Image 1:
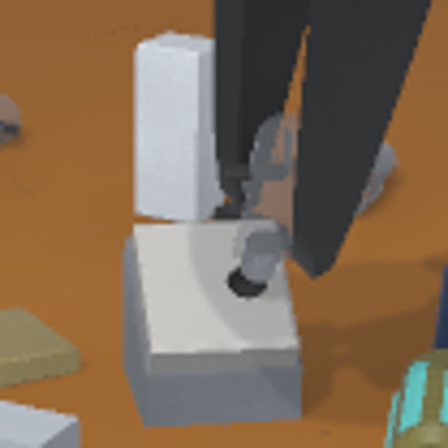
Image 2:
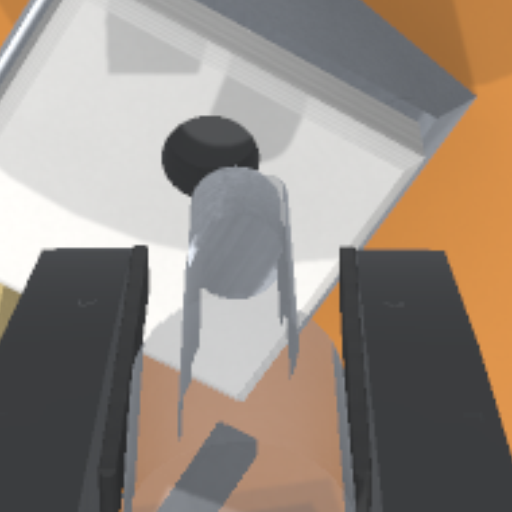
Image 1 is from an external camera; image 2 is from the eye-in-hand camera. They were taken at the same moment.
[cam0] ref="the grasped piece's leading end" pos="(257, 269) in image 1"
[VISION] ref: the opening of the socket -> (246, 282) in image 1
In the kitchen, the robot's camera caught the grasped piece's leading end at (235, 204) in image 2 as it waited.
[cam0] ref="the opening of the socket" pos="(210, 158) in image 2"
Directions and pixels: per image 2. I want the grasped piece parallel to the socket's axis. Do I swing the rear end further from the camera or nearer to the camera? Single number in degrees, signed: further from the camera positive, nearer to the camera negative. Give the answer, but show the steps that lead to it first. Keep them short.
Tip at (235, 204)
30 mm back along its center line: (238, 420)
If it were straight, that would be at (227, 438)
The difference has a component of 17.6 px nearer to the camera
At about 11.31 px/mm, that's 17.6 / 11.31 = 1.6 mm
Its rear end leans asin(1.6 / 30) = 3° that way, so its tip points further from the camera
Answer: 3
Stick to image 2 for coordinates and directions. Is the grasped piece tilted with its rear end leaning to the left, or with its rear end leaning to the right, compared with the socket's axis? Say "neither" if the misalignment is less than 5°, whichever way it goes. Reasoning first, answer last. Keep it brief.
Tip at (235, 204)
30 mm back along its center line: (238, 420)
If it were straight, that would be at (227, 438)
The difference has a component of 9.6 px to the right
At about 14.09 px/mm, that's 9.6 / 14.09 = 0.7 mm
Its rear end leans asin(0.7 / 30) = 1° that way, so its tip points to the left
Answer: neither
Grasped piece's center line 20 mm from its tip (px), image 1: (274, 209)
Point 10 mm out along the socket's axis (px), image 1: (252, 254)
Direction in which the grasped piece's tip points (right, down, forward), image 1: [-0.11, 0.52, 0.85]
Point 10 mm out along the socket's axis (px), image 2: (206, 218)
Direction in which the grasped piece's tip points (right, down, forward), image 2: [-0.03, -0.32, 0.95]
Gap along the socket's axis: 7.5 mm
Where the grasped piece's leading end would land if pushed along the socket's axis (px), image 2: (237, 160)
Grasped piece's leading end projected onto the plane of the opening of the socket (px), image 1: (253, 290)
